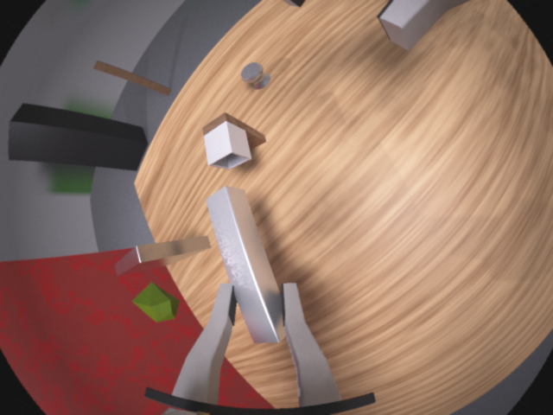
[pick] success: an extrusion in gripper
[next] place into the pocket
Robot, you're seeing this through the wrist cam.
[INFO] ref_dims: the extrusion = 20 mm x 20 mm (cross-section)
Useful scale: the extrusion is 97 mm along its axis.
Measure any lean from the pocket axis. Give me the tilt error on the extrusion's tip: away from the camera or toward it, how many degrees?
Away from the camera, 8°
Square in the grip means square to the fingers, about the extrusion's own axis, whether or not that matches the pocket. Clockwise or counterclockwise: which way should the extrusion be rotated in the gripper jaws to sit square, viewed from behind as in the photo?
Clockwise
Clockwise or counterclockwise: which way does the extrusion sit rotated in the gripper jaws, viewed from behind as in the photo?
Counterclockwise
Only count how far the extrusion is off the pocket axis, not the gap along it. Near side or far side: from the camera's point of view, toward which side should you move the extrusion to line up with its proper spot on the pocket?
Far side
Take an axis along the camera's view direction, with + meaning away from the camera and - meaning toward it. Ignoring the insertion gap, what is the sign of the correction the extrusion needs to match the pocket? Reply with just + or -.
+
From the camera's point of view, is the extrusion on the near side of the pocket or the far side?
The near side.
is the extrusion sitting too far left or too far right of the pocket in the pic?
too far left
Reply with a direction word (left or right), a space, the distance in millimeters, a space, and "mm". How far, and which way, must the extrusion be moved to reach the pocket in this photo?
right 7.9 mm
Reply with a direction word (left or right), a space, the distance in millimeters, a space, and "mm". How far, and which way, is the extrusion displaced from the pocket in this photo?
left 7.9 mm
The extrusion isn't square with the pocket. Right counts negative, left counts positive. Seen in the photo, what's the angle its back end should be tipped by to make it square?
4°
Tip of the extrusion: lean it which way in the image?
Right
